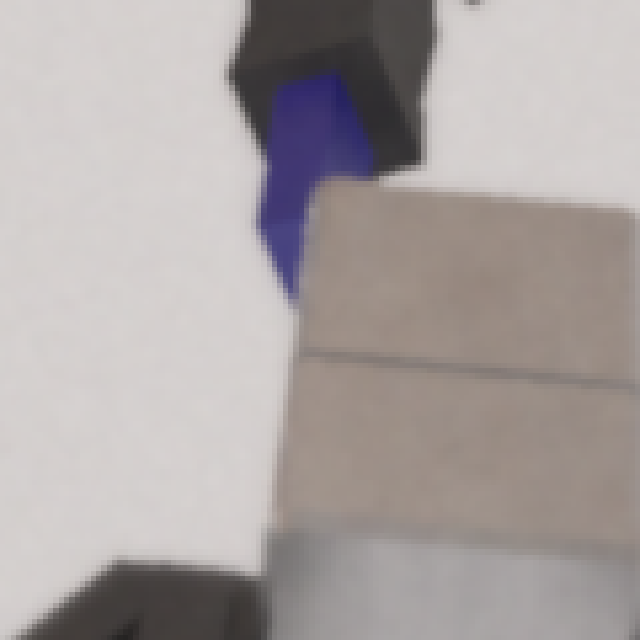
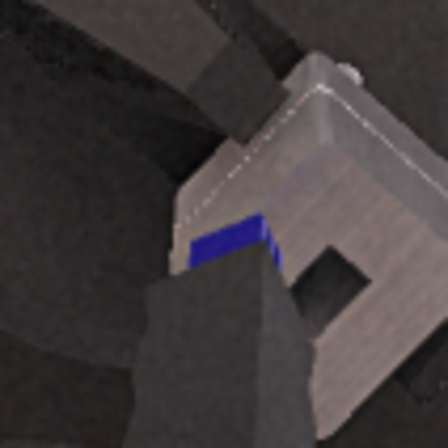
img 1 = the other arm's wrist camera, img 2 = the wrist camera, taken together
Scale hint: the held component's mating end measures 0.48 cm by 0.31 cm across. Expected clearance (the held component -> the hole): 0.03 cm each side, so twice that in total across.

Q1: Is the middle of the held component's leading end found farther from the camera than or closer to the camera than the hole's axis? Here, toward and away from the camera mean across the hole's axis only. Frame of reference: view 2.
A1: closer
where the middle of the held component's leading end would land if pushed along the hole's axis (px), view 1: (293, 330)
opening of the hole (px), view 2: (322, 292)
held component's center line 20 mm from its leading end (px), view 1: (338, 38)
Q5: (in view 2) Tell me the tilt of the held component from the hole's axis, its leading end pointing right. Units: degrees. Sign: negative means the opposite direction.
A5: +1
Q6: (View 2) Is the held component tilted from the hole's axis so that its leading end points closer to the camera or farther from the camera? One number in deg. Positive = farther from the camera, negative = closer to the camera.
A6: -2
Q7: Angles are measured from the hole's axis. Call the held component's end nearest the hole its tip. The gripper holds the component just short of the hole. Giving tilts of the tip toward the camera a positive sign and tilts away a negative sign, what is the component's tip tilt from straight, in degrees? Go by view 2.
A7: +2°
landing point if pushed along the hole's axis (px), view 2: (236, 220)
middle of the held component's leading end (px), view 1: (303, 263)
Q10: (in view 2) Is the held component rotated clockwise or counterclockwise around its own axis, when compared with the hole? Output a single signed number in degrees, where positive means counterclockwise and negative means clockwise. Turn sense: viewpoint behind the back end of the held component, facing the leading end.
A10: -24
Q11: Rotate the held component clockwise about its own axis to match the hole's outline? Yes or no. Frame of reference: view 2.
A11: no
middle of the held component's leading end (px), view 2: (236, 246)
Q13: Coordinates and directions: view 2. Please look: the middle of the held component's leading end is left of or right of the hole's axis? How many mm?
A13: left, 5.4 mm
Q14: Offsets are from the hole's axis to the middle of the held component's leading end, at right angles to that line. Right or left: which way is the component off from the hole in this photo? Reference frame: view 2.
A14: It's off to the left.
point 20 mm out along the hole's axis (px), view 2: (332, 406)
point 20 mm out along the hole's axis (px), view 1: (480, 122)
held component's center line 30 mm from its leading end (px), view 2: (222, 444)
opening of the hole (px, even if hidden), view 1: (465, 351)
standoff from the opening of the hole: 5.4 mm
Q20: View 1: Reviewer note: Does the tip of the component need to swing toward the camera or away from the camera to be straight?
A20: The tip needs to swing 2° toward the camera.
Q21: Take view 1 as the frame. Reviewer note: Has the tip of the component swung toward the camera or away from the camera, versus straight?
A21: The tip has swung 2° away from the camera.
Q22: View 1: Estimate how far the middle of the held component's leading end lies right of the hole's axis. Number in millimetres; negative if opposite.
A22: -7.4
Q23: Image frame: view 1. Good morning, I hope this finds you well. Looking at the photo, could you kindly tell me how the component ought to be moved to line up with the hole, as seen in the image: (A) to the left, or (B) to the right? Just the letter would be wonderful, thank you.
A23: B
